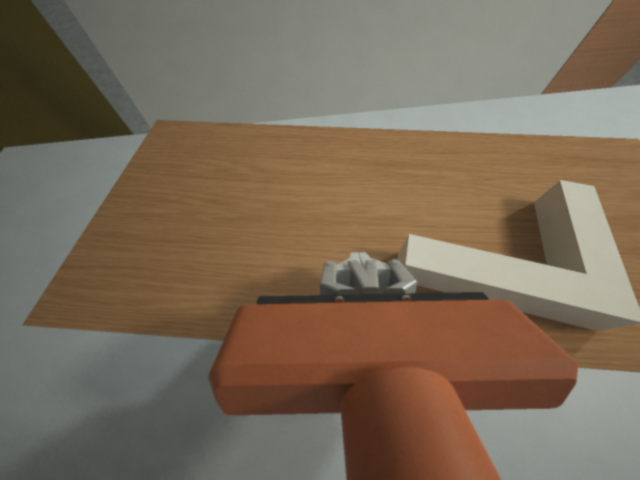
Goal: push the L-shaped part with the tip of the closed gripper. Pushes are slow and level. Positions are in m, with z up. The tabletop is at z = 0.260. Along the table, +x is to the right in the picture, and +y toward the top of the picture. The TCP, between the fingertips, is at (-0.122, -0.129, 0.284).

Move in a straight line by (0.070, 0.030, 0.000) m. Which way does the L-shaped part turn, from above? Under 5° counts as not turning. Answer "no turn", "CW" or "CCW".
CW

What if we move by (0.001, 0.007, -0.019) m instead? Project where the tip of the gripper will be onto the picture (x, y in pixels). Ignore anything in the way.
(354, 267)

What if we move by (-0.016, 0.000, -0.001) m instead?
(335, 266)
